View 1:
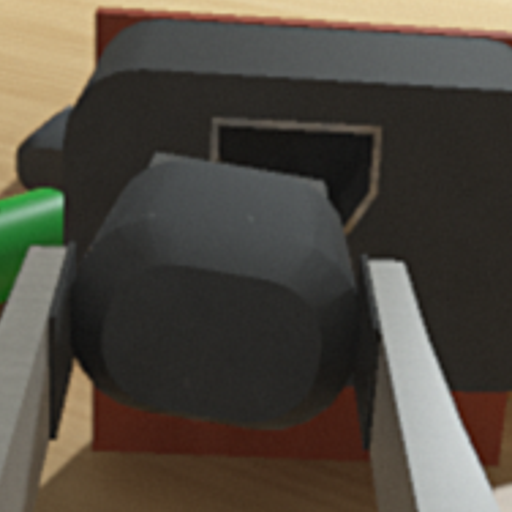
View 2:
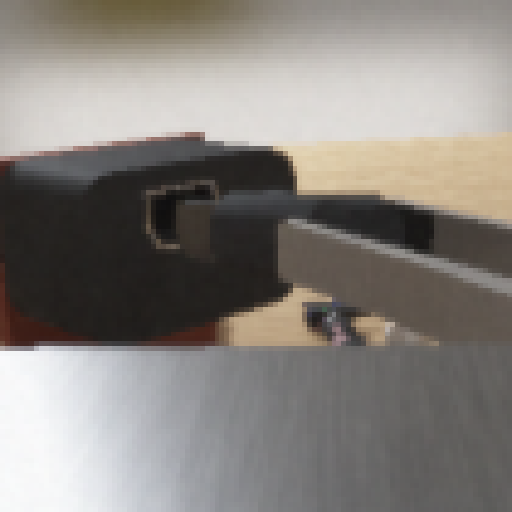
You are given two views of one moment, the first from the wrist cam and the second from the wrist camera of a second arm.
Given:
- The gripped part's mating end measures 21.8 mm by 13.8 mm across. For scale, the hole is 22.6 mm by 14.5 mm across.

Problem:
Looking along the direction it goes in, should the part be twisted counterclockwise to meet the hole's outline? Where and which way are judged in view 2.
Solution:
Yes.
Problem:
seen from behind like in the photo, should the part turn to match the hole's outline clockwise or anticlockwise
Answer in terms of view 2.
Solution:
anticlockwise
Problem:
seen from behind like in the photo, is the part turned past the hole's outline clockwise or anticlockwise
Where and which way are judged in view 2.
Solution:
clockwise
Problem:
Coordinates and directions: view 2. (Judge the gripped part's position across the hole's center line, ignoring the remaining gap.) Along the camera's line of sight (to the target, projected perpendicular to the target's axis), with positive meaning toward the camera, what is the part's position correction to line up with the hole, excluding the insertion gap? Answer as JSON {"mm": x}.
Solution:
{"mm": -8.3}
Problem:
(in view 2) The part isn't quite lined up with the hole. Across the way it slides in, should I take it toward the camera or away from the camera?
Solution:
away
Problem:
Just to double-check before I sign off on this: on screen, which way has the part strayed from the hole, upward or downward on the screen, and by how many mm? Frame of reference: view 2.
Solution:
Downward, 2.3 mm
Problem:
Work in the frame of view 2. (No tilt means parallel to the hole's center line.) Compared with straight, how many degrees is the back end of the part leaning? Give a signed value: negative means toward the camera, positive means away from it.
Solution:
-3°
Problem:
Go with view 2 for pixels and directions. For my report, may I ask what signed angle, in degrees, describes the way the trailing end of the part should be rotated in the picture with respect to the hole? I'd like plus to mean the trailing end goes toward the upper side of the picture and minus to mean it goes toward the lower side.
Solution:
-5°
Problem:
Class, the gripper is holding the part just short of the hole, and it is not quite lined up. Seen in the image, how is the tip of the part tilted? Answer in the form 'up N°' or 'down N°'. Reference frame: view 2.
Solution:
down 5°
